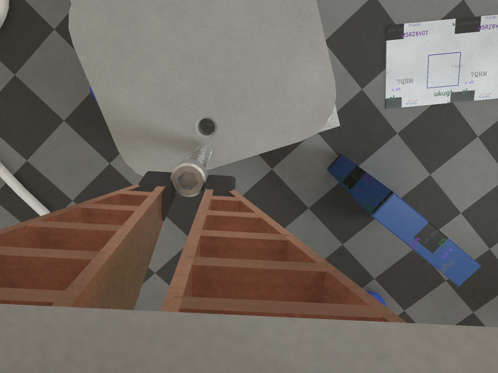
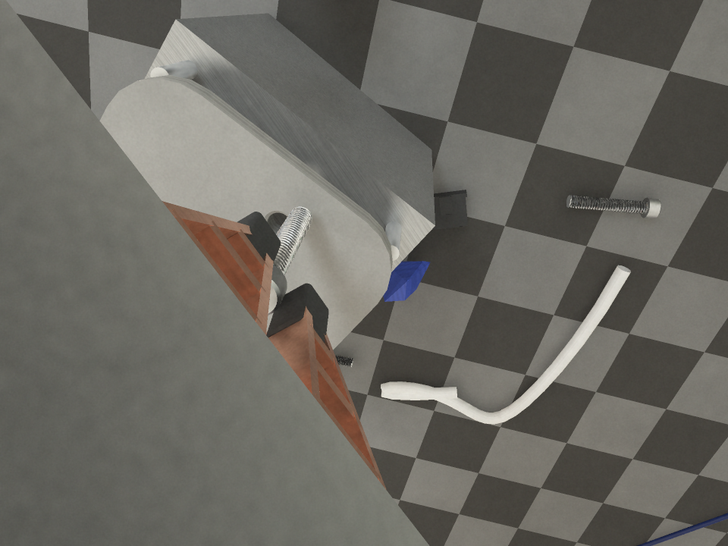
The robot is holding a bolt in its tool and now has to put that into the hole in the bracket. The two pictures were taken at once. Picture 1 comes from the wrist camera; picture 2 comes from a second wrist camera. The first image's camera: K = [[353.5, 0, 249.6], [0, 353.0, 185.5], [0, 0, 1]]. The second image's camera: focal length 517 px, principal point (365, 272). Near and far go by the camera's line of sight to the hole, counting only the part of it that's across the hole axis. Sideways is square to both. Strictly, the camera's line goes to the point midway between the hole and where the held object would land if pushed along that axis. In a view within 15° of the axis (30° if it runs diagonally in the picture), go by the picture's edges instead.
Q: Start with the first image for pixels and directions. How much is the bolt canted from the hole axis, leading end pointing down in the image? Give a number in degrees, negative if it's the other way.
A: 0.0
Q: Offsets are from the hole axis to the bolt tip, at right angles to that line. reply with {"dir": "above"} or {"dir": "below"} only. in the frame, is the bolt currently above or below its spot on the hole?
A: {"dir": "below"}
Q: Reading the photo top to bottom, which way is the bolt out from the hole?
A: Toward the bottom
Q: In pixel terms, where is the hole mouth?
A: (206, 127)
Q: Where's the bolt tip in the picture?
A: (204, 151)
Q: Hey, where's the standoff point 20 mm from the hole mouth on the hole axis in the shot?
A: (199, 134)
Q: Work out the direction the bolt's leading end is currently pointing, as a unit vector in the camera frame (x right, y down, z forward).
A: [-0.02, -0.28, 0.96]
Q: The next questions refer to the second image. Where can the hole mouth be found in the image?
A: (278, 225)
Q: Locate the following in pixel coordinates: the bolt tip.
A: (301, 216)
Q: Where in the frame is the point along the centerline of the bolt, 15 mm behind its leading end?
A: (287, 241)
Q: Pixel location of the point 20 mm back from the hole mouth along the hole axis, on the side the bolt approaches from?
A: (256, 258)
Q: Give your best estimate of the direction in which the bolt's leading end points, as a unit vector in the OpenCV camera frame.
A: [0.10, -0.46, 0.88]
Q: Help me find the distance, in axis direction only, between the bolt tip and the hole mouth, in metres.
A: 0.0043
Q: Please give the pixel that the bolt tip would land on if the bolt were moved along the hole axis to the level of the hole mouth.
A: (304, 210)
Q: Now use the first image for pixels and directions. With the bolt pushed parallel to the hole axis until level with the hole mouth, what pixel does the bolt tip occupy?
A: (205, 149)
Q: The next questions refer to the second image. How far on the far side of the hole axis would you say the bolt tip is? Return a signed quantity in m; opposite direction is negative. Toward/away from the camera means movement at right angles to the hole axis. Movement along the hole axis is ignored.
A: -0.0076
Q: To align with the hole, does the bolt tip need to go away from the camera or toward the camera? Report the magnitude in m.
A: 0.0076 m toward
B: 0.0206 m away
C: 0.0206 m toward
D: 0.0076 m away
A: D
